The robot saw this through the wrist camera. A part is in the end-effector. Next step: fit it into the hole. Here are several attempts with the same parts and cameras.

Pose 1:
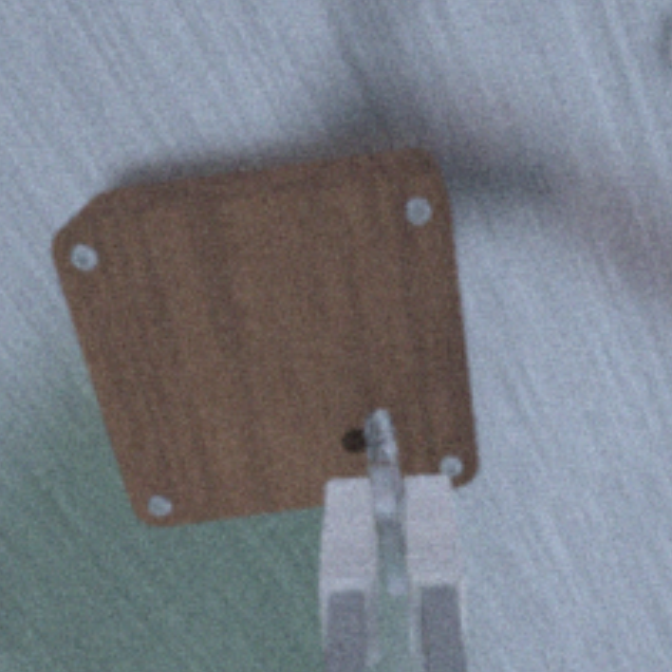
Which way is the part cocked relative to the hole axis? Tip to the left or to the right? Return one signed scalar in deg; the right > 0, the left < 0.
-2
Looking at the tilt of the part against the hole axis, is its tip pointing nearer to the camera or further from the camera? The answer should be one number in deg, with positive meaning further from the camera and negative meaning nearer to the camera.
0
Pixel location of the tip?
(379, 421)
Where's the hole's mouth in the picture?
(355, 441)
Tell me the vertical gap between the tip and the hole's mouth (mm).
0.2 mm

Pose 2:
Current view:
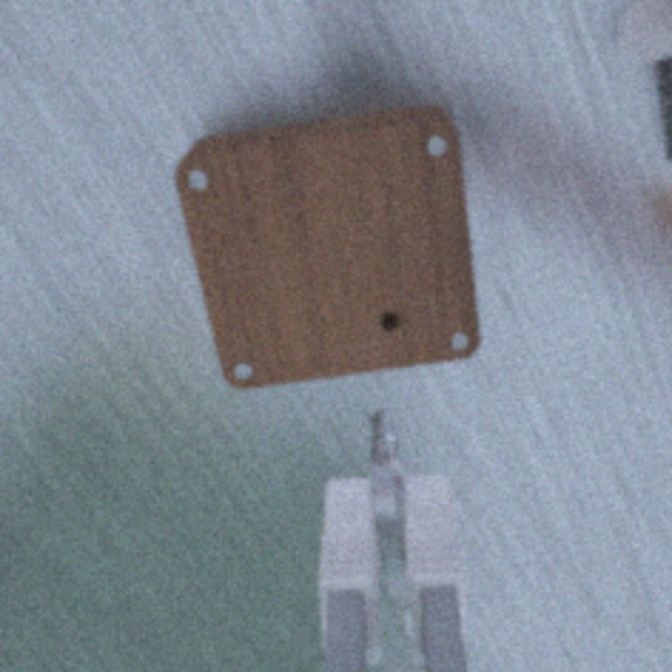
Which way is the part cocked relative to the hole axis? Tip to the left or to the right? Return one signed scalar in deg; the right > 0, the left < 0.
-1
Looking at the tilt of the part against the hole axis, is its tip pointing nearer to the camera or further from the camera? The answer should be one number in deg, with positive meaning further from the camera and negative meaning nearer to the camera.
0
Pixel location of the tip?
(382, 421)
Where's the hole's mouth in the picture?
(389, 321)
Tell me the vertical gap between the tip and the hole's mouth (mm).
65.3 mm
